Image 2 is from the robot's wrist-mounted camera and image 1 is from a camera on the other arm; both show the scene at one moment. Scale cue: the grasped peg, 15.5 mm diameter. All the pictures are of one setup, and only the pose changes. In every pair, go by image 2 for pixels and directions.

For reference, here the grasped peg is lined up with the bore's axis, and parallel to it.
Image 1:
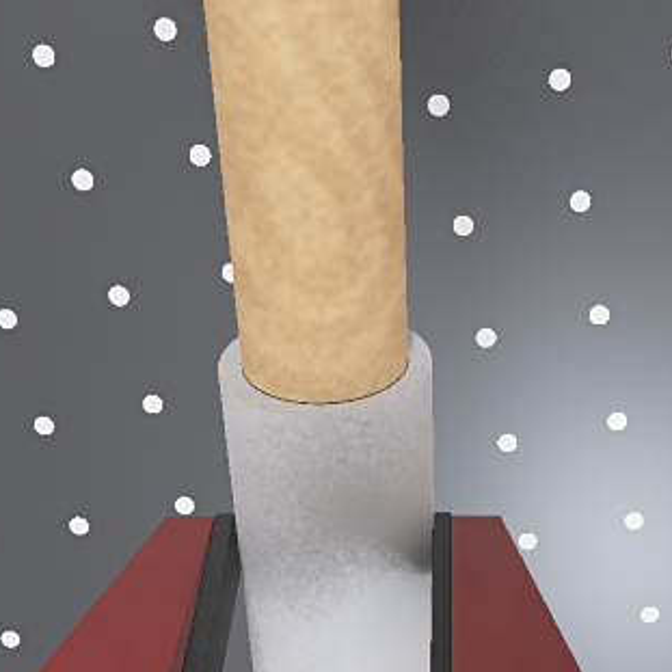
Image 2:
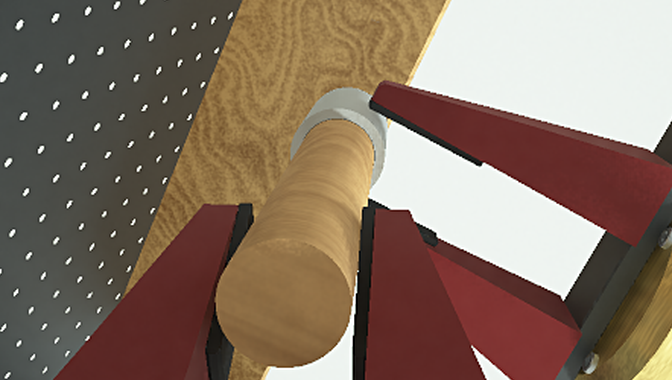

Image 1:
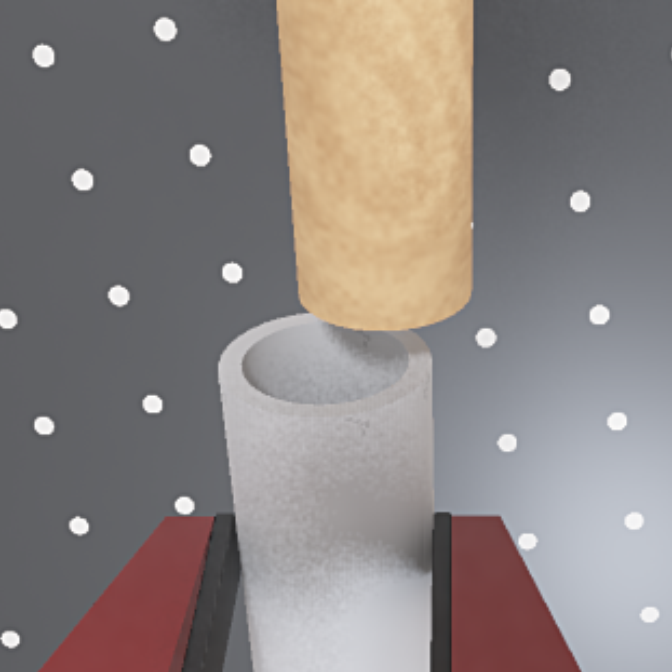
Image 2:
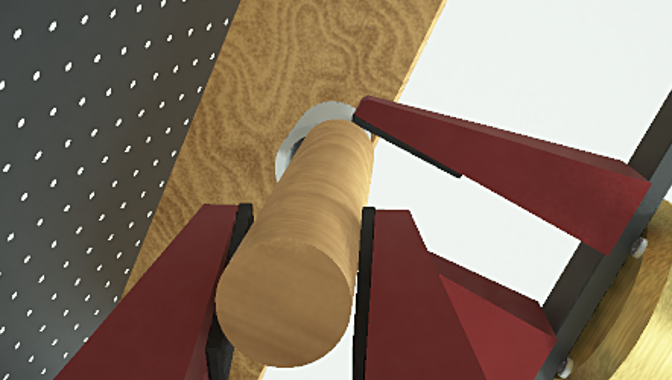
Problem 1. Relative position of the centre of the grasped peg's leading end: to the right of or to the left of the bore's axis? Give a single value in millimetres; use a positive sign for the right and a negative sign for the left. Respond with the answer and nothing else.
4.4
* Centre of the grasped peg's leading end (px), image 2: (337, 155)
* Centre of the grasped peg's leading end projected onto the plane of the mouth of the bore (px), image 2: (339, 149)
